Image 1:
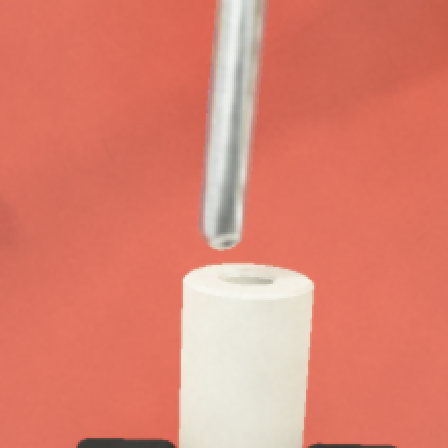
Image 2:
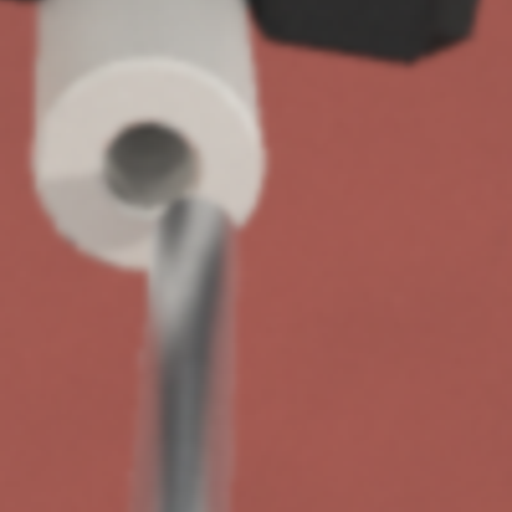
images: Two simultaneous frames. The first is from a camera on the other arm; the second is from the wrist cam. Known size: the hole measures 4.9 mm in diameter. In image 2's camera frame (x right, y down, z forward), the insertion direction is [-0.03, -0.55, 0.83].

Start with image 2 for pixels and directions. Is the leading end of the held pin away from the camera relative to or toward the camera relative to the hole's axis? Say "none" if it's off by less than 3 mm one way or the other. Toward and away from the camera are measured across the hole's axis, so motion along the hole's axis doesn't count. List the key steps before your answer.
Image 2: tip at [196, 223], hole at [148, 169]
Image 1: tip at [219, 248], hole at [248, 278]
Let g be the gap along the axis, d the offset away from image 2's camera, and s the offset to the right in image 2
s ≈ 2.3 mm
In image 2 it looks 2.9 mm out along the axis: 0.4 g + 0.92 d - 0.02 s = 2.9
In image 1 it looks 2.6 mm out along the axis: 0.97 g + 0.23 d - 0.06 s = 2.6
Solving: g = 2.3 mm, d = 2.2 mm
=> none
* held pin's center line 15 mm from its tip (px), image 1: [235, 82]
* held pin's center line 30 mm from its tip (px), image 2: [180, 492]
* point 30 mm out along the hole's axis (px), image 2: [160, 438]
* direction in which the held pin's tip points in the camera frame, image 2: [0.02, -0.54, 0.84]
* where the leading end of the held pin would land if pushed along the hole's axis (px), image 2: [194, 205]
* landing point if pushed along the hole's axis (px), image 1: [218, 272]
